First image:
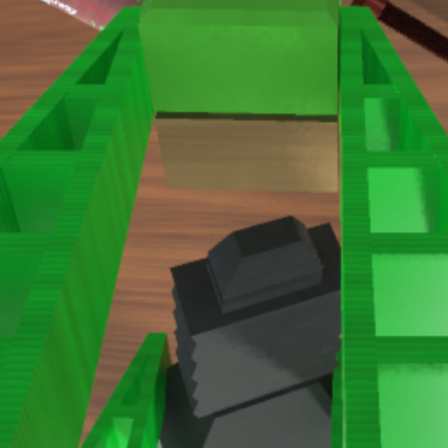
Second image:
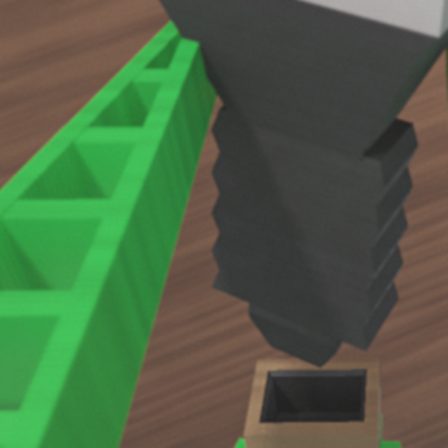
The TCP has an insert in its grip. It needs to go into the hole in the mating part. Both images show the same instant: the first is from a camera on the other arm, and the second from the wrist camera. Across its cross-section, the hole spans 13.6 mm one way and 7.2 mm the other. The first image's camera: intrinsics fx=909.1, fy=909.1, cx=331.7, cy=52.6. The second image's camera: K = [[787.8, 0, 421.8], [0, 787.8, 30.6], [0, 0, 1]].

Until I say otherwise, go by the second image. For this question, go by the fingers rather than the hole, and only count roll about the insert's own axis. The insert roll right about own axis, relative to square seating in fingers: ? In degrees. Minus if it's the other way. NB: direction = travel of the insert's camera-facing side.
-23
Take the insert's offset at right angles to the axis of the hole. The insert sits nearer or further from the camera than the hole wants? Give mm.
Nearer, 2 mm.
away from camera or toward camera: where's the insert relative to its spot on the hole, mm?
toward camera, 2 mm
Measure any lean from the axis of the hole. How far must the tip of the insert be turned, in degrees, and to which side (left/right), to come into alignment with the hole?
7 degrees, right
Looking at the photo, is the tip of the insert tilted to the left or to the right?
To the left.
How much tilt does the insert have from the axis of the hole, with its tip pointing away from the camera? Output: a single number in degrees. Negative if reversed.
-5
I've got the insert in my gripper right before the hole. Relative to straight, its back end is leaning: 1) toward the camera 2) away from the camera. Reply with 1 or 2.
2
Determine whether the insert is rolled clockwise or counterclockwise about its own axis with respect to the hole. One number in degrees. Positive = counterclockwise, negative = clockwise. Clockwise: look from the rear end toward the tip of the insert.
-24
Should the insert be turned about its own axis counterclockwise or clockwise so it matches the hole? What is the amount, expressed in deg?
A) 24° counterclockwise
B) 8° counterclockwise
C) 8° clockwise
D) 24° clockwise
A
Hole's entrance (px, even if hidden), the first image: (257, 149)
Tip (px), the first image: (267, 236)
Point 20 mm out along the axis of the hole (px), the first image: (266, 258)
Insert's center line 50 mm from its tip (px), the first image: (253, 402)
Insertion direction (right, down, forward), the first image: [0.00, -0.76, -0.65]
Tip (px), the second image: (302, 347)
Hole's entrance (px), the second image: (314, 395)
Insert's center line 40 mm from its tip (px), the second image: (318, 91)
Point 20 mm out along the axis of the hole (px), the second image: (305, 302)
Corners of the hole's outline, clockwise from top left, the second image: (271, 373), (362, 373), (360, 417), (264, 418)
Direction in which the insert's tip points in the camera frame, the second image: [-0.11, 0.90, 0.42]
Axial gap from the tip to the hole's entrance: 13 mm
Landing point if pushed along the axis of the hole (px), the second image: (309, 406)
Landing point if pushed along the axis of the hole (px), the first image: (261, 161)
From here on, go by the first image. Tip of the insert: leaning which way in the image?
Right
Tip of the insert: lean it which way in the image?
Left
